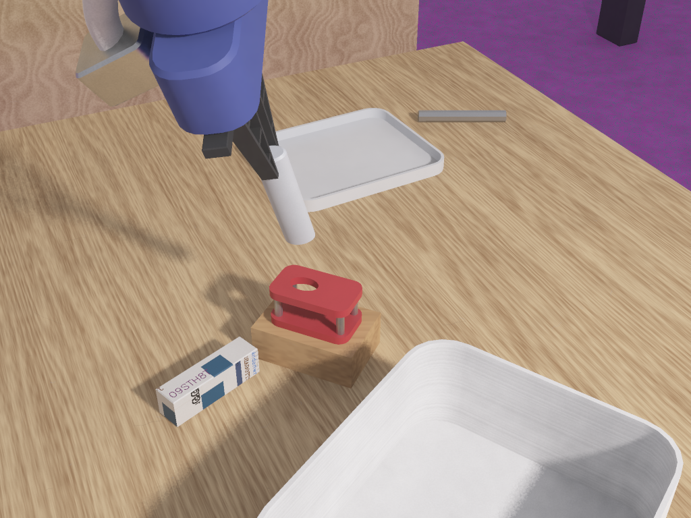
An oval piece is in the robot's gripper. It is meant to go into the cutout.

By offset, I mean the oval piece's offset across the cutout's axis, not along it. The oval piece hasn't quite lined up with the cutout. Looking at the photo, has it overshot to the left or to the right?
It has overshot to the left.

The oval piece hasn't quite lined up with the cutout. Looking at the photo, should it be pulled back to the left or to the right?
It should be pulled back to the right.

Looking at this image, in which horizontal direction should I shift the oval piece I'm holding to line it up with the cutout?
To the right.

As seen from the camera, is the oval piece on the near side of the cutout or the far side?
near

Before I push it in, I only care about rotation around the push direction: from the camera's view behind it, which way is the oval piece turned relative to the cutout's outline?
Counterclockwise

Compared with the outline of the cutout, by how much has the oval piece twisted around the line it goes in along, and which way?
Anticlockwise, 22°.

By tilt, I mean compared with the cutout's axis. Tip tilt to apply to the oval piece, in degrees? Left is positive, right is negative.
+11°

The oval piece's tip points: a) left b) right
b

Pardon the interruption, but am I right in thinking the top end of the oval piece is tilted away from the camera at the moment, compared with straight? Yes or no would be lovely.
No
